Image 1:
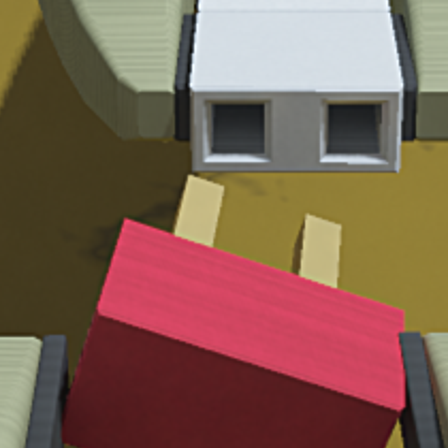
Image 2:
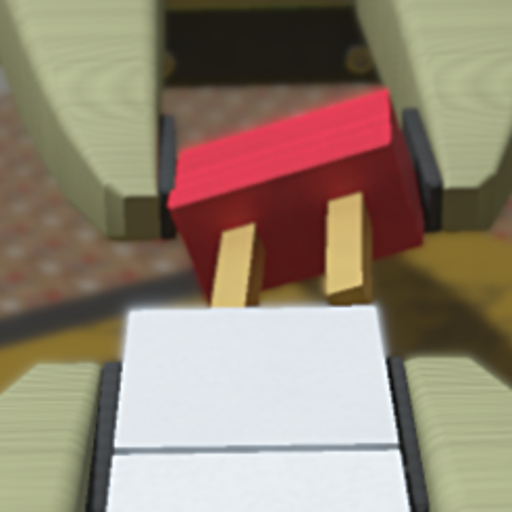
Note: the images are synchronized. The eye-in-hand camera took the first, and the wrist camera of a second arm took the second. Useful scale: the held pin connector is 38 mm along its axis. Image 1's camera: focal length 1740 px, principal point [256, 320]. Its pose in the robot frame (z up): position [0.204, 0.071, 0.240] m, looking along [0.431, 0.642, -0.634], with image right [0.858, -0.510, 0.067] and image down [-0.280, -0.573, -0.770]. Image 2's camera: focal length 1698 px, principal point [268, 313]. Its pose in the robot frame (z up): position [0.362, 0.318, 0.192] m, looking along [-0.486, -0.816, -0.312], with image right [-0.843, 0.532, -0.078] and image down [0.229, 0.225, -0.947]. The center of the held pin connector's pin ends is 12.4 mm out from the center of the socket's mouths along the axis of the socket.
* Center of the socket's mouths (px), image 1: [296, 131]
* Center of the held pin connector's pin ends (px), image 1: [259, 215]
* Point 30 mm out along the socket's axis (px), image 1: [300, 266]
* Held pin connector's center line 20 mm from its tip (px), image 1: [243, 316]
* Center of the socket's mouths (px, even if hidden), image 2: [253, 353]
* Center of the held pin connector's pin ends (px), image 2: [290, 322]
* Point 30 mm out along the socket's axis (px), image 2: [249, 212]
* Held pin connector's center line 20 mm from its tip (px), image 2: [296, 233]
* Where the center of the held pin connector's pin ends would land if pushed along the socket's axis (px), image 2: [294, 388]
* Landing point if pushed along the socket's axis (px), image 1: [260, 163]

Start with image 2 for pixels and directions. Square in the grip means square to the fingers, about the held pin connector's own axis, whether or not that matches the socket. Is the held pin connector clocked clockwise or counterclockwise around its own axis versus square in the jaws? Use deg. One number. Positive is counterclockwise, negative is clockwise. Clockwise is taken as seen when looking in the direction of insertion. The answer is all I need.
-18.4

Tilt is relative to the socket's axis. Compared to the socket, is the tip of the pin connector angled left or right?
Left.

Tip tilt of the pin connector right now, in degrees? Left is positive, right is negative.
+3.7°

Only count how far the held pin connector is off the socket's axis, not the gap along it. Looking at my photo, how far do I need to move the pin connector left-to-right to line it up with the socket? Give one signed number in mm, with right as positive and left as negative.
-4 mm

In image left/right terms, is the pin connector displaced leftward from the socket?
No

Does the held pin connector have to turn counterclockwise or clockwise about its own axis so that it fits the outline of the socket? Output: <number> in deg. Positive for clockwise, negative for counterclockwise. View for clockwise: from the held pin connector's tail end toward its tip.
-18.4

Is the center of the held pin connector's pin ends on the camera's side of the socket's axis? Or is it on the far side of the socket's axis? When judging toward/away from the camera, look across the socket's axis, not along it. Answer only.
Far side

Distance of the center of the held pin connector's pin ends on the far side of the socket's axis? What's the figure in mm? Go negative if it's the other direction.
4
